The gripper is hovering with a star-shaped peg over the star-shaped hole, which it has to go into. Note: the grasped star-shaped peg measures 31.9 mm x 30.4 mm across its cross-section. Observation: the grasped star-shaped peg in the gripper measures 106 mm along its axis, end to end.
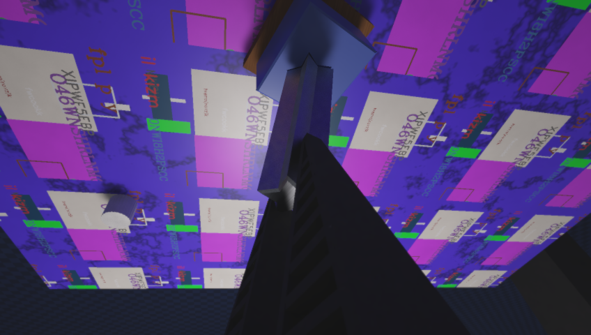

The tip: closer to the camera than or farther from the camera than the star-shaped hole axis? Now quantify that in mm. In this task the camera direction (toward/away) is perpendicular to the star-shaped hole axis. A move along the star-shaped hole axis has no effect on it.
2 mm closer
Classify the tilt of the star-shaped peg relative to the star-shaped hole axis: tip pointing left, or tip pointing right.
right
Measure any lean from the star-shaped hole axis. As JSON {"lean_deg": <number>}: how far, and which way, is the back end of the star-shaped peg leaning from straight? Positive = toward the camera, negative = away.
{"lean_deg": -4}
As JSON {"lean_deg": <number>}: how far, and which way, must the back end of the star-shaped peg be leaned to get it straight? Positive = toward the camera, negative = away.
{"lean_deg": 4}
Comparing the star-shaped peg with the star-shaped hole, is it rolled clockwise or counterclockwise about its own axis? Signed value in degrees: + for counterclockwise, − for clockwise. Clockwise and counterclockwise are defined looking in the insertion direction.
5
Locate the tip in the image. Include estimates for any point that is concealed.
[310, 75]
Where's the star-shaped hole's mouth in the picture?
[309, 75]
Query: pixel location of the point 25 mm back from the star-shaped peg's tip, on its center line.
[307, 97]
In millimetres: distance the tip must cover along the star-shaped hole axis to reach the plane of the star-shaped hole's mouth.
6 mm
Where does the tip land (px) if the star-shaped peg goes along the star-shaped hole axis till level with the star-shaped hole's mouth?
[309, 72]
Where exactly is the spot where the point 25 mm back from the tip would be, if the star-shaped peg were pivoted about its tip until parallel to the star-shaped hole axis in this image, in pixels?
[315, 92]
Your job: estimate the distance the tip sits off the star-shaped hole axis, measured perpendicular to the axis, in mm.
3
